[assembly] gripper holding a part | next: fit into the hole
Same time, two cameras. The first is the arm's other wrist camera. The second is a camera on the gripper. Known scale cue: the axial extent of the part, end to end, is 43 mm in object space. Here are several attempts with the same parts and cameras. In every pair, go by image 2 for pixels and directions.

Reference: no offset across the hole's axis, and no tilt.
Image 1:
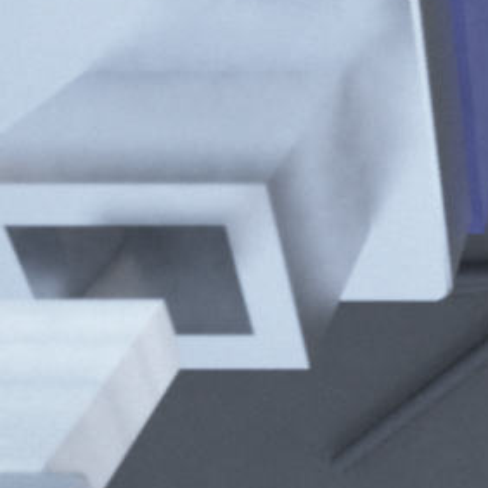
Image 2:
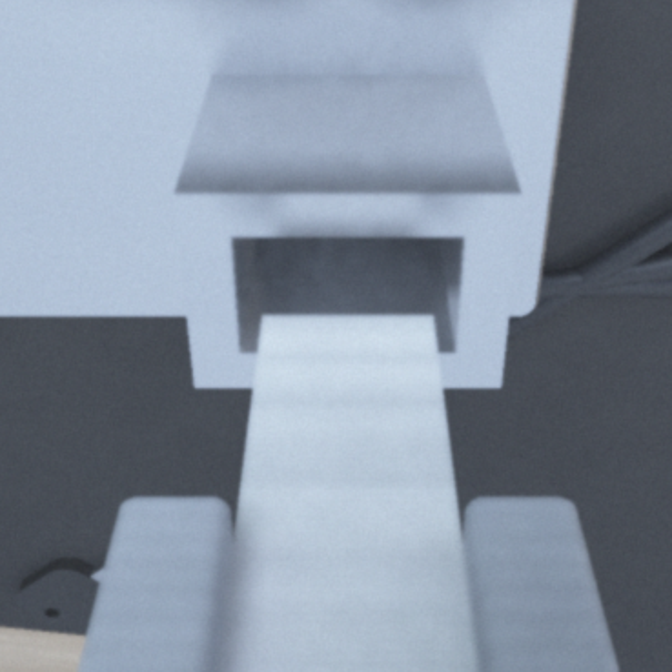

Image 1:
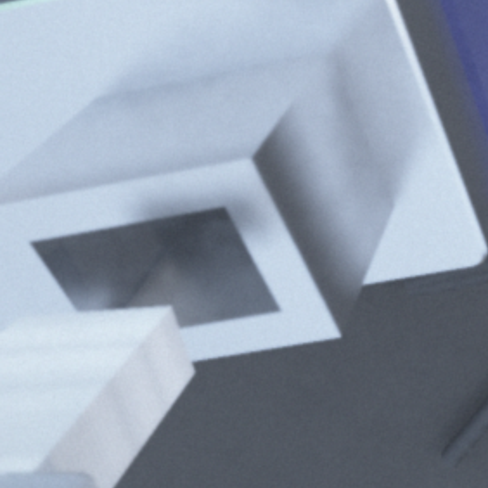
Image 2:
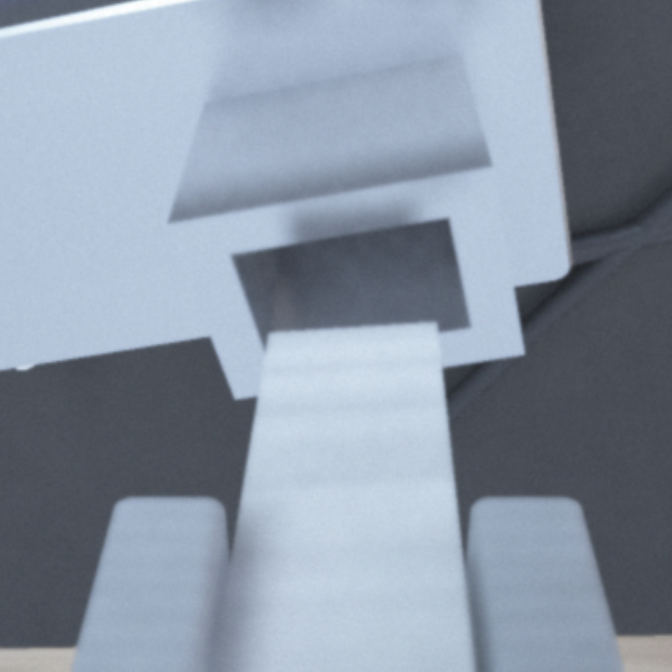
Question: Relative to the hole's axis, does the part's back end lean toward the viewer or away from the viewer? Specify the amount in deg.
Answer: 5° toward
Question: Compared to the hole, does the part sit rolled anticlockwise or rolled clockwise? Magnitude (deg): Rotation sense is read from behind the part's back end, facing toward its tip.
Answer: 6° clockwise
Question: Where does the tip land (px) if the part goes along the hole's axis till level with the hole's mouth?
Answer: (355, 290)

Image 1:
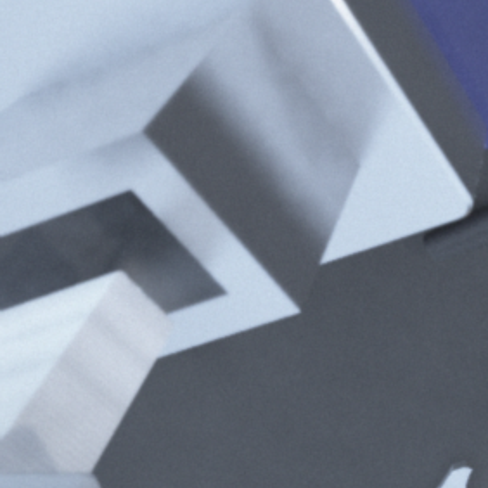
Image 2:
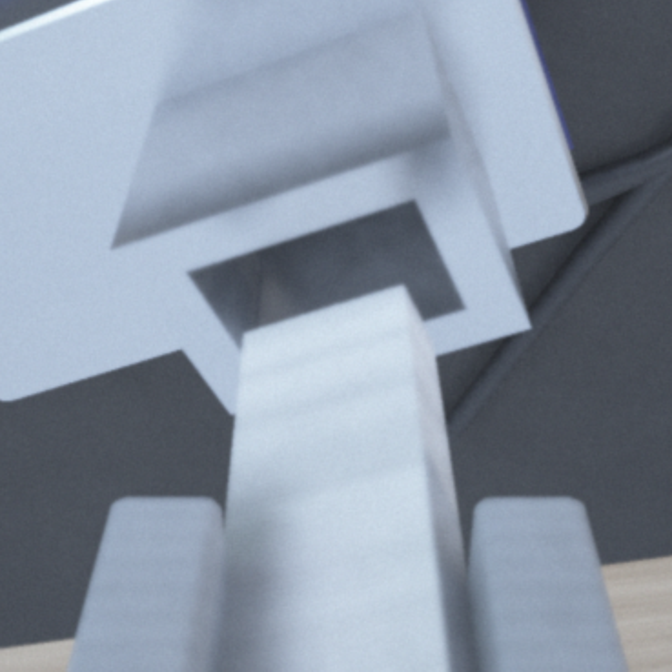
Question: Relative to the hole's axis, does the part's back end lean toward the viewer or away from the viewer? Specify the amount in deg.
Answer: 0°
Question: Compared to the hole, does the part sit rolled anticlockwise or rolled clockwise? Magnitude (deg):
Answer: 0°
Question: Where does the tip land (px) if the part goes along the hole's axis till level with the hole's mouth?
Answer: (338, 306)

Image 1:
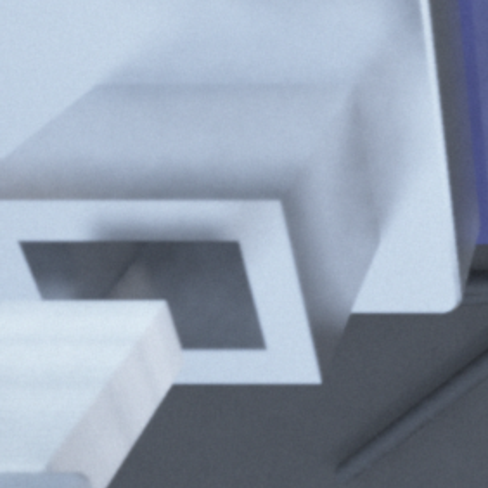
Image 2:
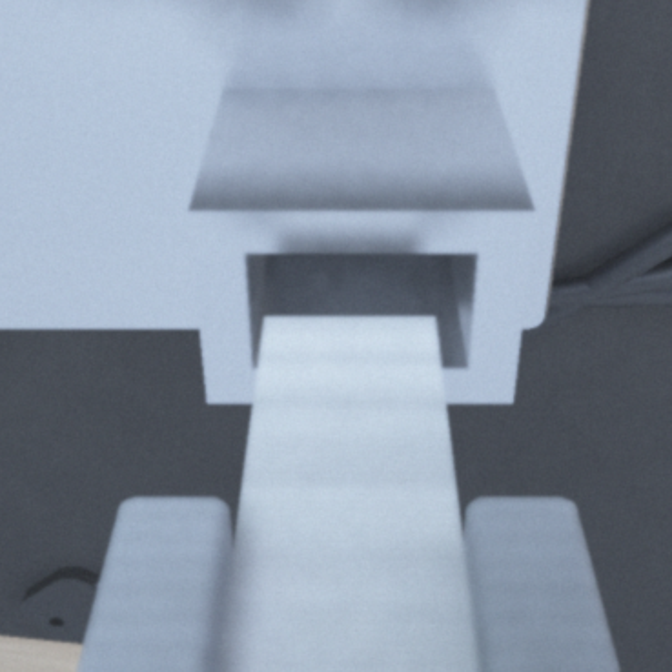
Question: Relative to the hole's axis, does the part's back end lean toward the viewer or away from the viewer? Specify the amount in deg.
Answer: 0°
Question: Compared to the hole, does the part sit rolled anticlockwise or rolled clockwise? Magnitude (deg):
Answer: 0°
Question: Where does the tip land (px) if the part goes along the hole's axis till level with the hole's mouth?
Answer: (349, 301)

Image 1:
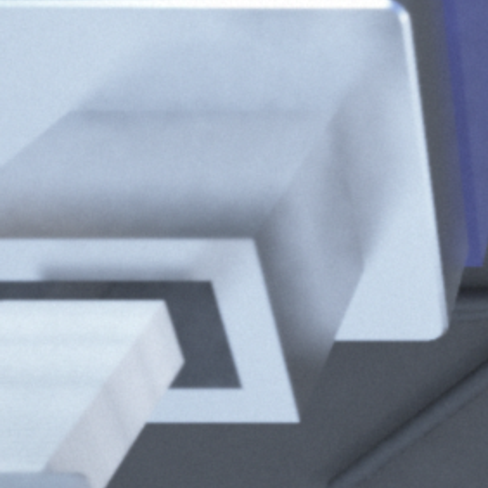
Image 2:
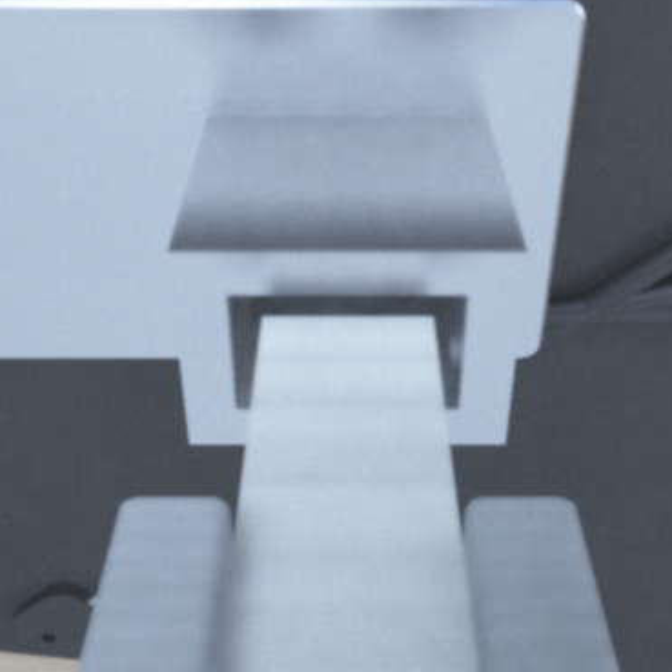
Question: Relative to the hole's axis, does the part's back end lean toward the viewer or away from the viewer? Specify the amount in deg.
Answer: 0°
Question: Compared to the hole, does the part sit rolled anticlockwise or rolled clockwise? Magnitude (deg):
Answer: 0°
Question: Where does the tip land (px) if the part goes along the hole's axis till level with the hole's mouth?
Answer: (347, 330)

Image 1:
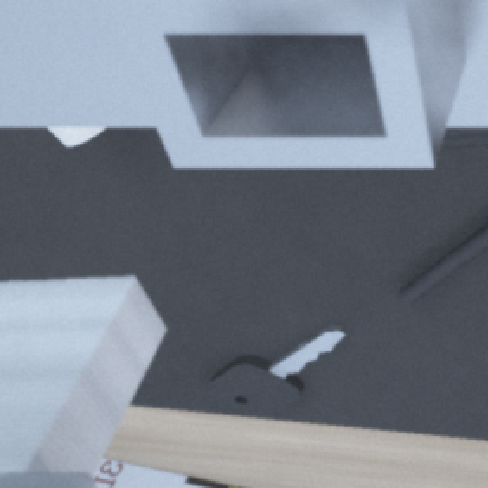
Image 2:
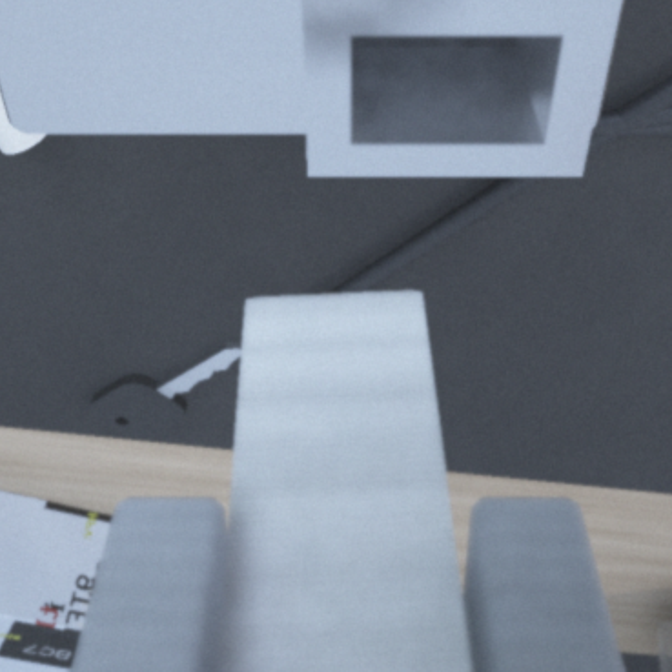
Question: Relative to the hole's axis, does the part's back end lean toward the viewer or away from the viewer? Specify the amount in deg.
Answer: 3° away
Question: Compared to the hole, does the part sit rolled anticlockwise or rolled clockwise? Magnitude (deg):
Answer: 1° anticlockwise
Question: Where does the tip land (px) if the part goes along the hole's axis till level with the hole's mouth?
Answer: (337, 145)
